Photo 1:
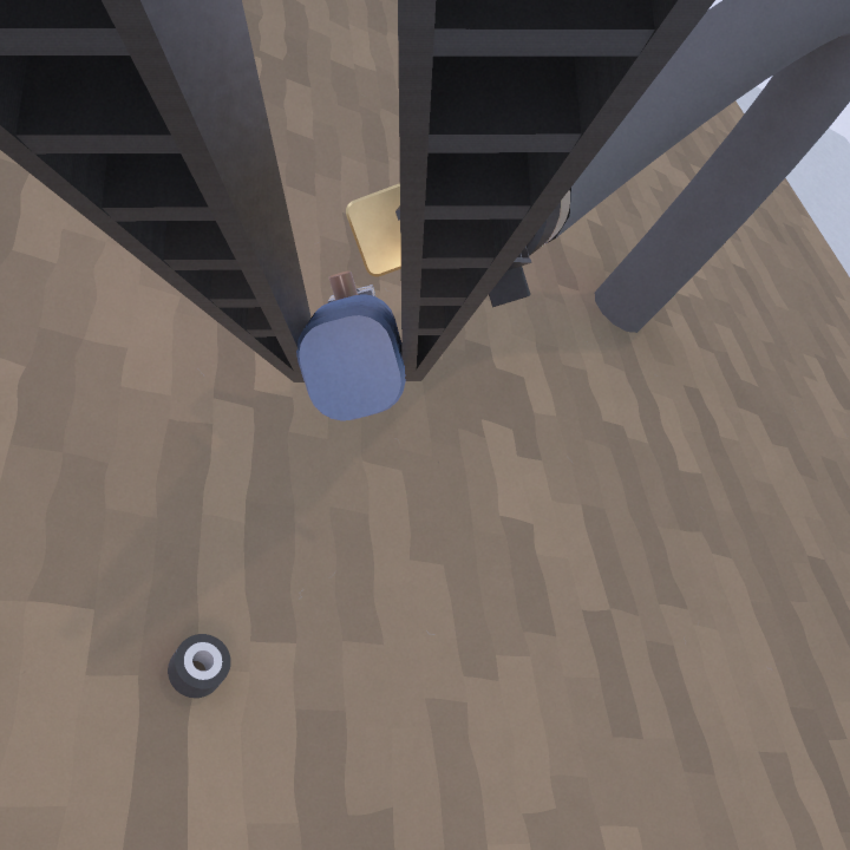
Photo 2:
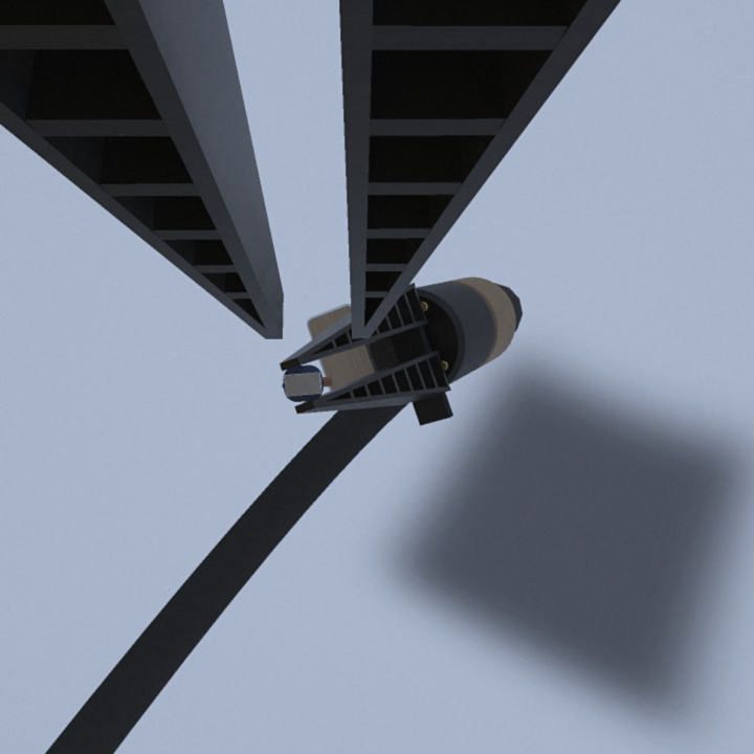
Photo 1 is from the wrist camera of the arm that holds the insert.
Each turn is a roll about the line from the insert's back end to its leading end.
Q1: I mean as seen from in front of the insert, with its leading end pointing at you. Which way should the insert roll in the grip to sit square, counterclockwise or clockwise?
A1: Counterclockwise
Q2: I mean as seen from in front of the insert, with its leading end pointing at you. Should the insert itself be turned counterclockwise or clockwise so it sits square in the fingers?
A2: Counterclockwise
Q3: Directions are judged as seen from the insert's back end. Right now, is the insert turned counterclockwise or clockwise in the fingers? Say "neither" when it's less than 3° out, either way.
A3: Counterclockwise
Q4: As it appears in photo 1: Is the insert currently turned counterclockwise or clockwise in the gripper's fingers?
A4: Counterclockwise
